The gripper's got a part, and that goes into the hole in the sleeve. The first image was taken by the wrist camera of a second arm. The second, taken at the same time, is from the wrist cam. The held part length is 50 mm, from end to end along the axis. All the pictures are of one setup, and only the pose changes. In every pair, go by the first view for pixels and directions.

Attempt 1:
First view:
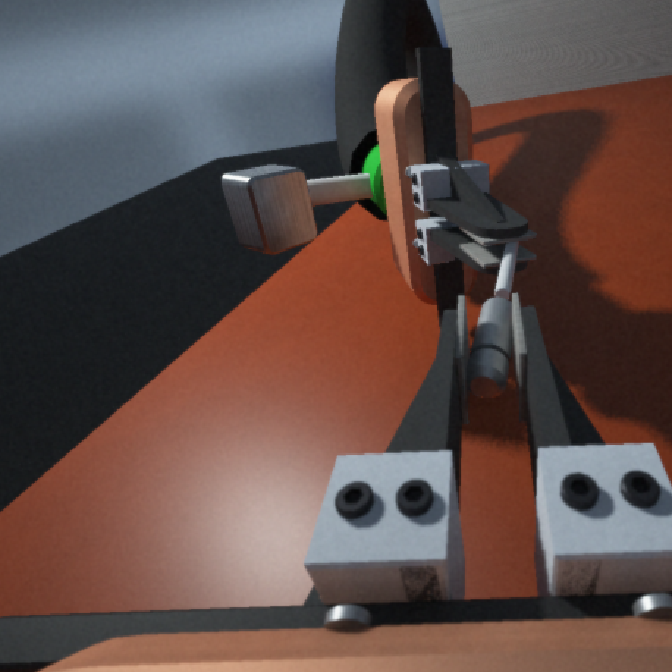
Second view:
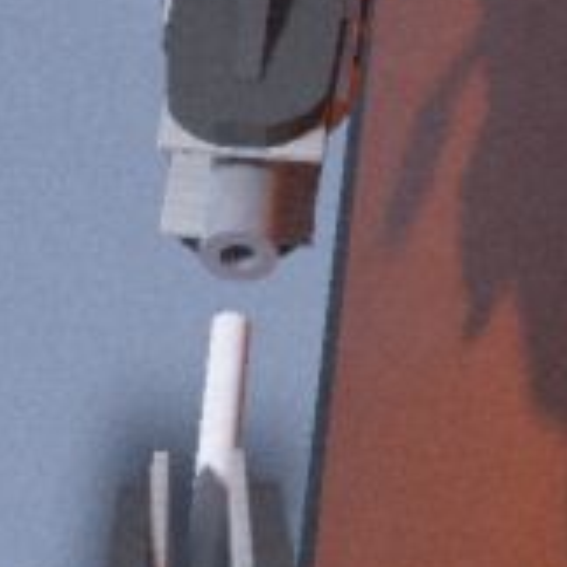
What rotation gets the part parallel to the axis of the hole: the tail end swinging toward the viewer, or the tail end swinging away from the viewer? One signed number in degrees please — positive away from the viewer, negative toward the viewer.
0.1
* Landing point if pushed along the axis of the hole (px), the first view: (498, 312)

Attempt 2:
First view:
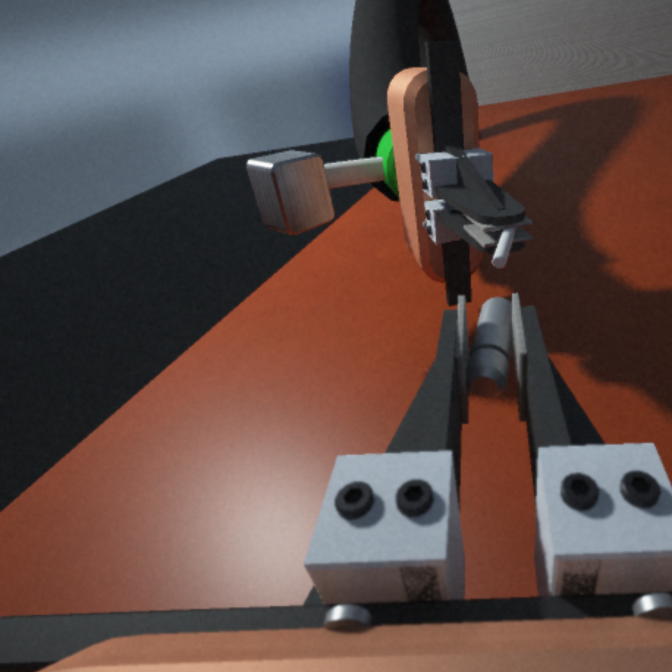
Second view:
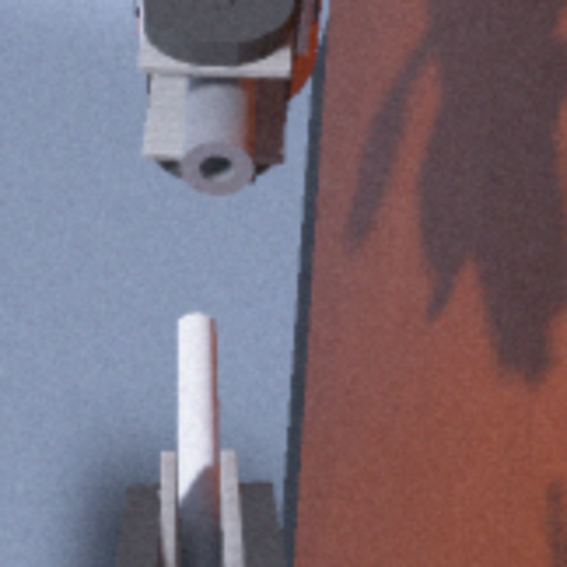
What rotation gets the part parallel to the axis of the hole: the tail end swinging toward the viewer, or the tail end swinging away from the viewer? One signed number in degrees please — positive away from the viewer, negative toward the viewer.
-3.4
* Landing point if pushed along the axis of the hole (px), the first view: (488, 308)
